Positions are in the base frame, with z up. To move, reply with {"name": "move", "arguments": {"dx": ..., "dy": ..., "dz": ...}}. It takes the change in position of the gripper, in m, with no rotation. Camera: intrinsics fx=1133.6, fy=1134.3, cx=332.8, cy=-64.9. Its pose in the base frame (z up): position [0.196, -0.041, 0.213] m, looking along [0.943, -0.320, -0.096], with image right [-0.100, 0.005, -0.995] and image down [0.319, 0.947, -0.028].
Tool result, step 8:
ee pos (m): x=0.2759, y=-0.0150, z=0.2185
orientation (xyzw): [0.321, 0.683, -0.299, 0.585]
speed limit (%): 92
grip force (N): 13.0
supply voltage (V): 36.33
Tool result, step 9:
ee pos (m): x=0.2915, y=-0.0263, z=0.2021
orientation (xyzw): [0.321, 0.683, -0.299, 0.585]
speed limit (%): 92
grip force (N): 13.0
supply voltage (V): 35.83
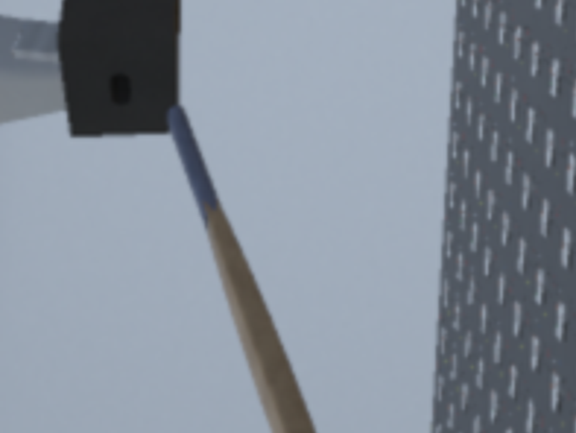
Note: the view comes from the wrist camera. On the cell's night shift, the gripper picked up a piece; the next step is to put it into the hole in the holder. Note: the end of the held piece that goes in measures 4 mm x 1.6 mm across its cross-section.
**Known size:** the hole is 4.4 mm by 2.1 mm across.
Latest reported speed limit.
92%
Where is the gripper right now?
x=0.2915, y=-0.0263, z=0.2021
